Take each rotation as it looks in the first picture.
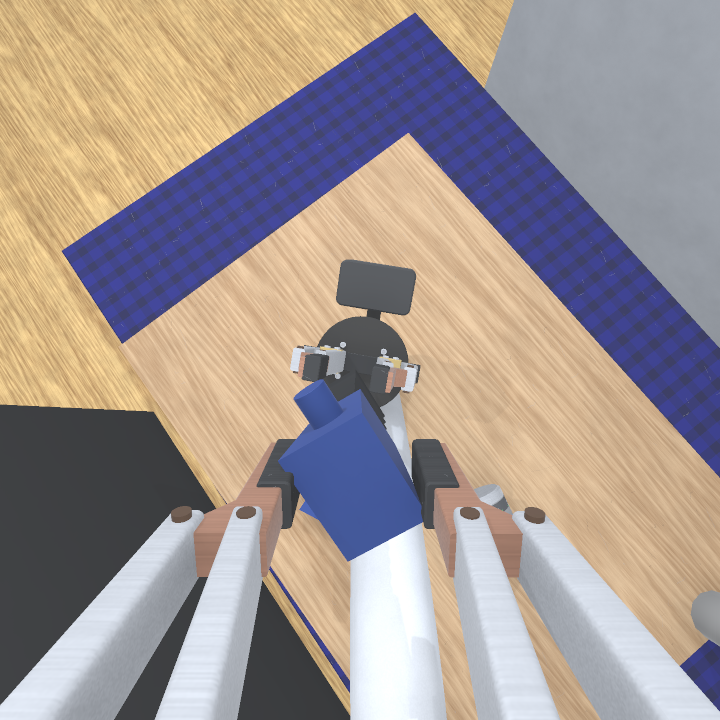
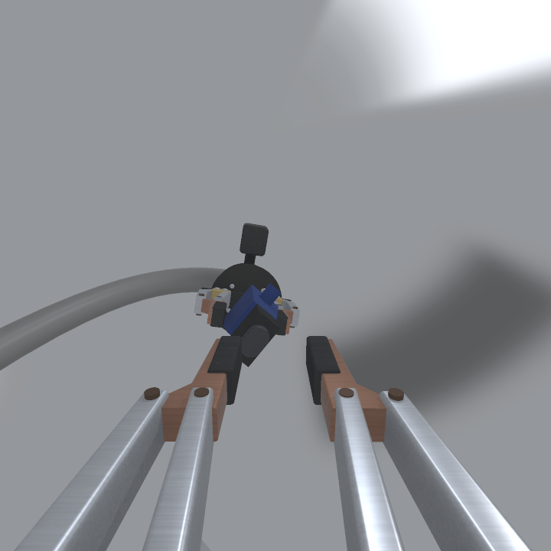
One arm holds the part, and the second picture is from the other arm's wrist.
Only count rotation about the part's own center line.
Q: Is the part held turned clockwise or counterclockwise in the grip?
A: Counterclockwise

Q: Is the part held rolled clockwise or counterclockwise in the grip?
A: Counterclockwise
